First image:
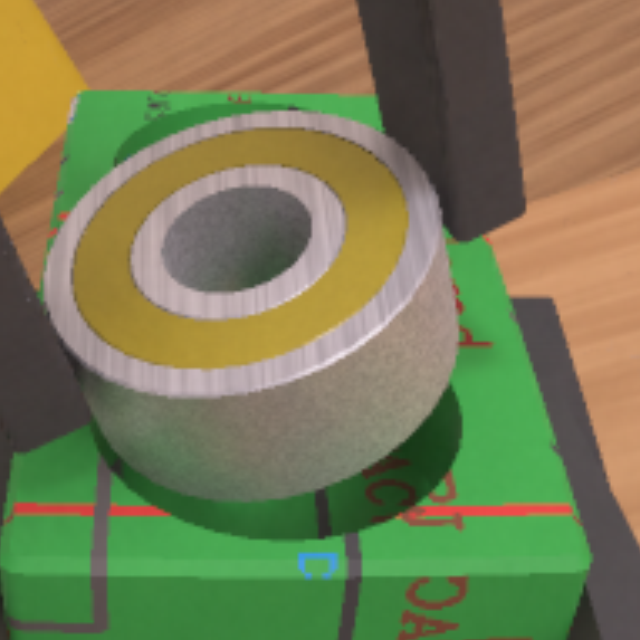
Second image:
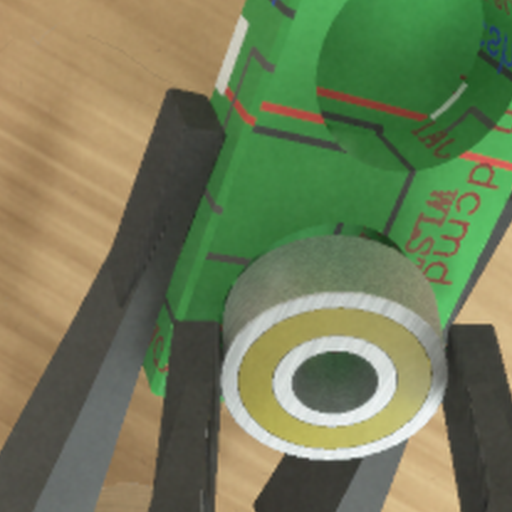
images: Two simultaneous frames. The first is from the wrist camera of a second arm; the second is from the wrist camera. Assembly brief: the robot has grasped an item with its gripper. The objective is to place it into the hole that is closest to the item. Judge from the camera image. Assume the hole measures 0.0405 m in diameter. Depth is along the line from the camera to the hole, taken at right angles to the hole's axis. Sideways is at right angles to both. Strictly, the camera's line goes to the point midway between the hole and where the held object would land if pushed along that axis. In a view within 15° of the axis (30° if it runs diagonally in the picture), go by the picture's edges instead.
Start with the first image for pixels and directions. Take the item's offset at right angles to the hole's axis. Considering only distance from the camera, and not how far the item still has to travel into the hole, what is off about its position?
It is too far from the camera

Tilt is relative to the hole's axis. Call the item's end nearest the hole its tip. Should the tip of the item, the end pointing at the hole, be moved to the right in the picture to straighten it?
No

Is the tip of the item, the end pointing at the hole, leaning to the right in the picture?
Yes

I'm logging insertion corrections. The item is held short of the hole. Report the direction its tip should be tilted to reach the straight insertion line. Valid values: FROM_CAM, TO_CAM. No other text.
TO_CAM

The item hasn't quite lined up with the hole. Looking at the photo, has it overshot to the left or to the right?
It has overshot to the left.

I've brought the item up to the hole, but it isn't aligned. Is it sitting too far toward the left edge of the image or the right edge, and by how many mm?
The left edge, 1.0 mm

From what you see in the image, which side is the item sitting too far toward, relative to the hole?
The left
